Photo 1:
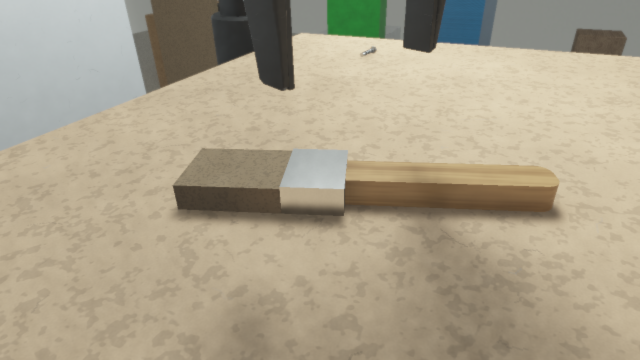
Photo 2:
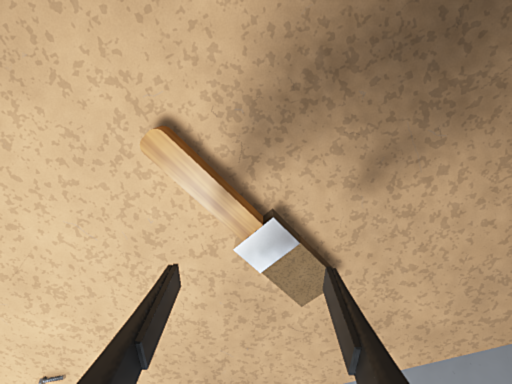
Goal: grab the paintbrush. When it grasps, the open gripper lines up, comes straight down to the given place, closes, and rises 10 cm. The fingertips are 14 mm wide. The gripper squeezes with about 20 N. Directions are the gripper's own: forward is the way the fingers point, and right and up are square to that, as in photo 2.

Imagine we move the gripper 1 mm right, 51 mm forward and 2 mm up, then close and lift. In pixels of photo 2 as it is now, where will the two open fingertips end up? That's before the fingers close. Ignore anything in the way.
(204, 218) and (307, 220)

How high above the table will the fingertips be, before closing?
7 mm

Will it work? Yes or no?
Yes
